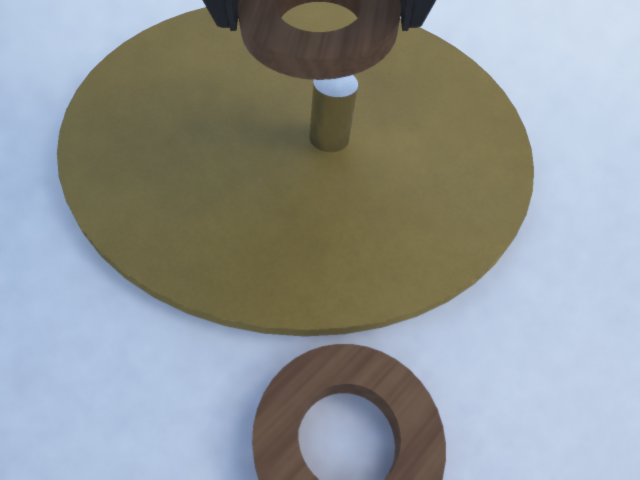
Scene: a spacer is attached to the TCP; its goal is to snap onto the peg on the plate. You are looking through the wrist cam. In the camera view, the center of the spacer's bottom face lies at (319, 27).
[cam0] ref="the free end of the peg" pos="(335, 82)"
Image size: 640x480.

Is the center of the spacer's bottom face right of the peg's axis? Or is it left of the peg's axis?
left
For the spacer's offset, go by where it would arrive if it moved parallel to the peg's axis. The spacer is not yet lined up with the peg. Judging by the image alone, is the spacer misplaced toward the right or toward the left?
Toward the left
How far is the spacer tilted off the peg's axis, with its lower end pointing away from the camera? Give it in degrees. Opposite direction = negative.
5
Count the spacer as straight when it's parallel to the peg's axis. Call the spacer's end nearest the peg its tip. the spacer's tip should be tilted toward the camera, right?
yes
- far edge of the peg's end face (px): (336, 69)
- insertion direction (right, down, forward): [-0.07, 0.58, 0.81]
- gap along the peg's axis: 12.9 mm
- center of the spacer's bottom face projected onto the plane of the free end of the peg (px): (315, 81)
